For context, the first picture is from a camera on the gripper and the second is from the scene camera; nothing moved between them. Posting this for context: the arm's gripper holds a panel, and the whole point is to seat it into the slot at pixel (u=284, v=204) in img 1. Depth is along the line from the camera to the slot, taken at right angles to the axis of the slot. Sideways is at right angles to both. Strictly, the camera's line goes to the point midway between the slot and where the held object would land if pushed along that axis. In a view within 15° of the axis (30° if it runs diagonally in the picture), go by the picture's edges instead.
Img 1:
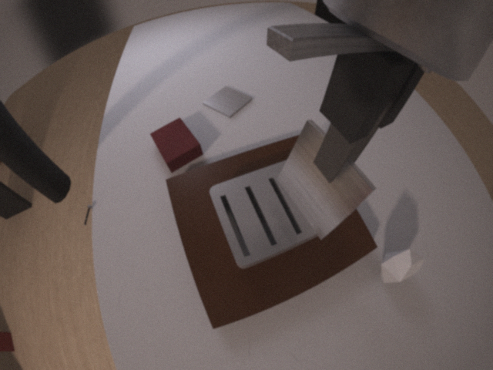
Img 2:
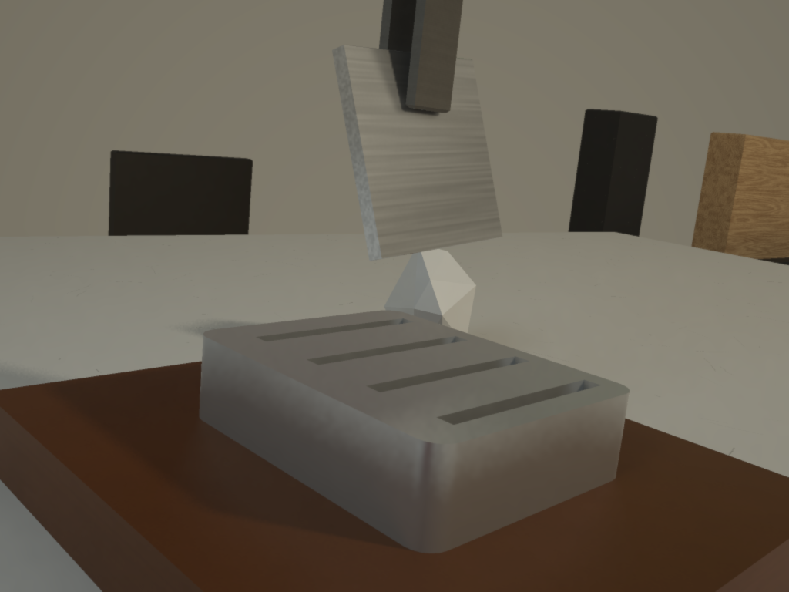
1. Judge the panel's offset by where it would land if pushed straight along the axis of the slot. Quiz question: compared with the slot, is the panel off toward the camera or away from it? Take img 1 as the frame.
Toward it

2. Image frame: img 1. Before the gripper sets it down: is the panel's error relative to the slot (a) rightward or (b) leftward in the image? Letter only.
a

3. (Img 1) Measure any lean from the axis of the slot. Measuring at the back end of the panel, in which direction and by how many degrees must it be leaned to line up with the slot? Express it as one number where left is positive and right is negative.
+6°

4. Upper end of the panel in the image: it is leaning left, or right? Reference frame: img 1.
right

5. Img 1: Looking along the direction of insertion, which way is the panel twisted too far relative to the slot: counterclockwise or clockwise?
counterclockwise

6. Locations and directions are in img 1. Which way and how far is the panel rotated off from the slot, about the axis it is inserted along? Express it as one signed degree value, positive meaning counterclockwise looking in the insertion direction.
+6°

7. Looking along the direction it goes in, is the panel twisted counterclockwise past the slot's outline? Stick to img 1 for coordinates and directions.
Yes.

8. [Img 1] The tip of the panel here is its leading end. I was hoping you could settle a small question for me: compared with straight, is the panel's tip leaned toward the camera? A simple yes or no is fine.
Yes

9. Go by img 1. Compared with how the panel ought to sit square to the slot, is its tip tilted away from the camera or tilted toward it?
Toward it

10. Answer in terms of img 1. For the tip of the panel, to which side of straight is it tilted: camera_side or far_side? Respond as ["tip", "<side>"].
["tip", "camera_side"]
